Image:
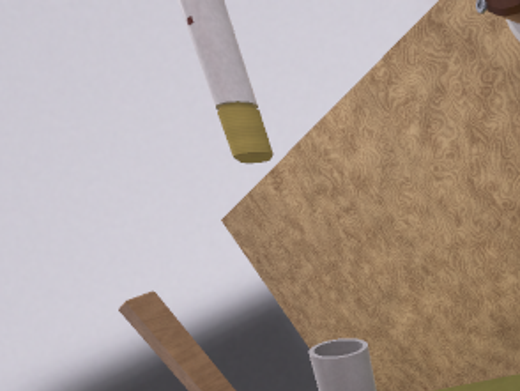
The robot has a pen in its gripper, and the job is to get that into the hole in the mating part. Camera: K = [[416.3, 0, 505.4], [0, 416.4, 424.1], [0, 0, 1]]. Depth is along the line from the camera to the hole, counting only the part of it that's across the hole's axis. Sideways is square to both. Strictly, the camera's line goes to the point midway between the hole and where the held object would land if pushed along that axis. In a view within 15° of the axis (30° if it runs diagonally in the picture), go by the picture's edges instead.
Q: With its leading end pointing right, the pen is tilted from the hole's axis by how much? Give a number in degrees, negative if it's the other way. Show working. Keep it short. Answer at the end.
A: Leading end at (255, 160)
20 mm back along its center line: (219, 56)
If it were straight, that would be at (226, 53)
The difference has a component of 7.9 px left
At about 5.19 px/mm, that's 7.9 / 5.19 = 1.5 mm
Its rear end leans asin(1.5 / 20) = 4° that way, so its leading end points right
So: 4
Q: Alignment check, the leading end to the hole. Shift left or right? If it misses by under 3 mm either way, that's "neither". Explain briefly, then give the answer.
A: Leading end at (255, 160), hole at (338, 347)
Gap along the axis ≈ 49.5 mm
Pushed straight in, it lands at (306, 352)
Its miss has a component of 32.3 px left
Scale that way ≈ 3.48 px/mm
Offset = 32.3 / 3.48 = 9.3 mm
So: right
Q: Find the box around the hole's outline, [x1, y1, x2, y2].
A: [313, 340, 362, 356]
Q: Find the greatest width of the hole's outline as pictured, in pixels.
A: 49 px
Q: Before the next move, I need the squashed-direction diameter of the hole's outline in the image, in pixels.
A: 15 px
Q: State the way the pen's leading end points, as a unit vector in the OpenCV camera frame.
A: [0.13, 0.89, 0.44]
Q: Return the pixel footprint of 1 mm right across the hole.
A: 3.4
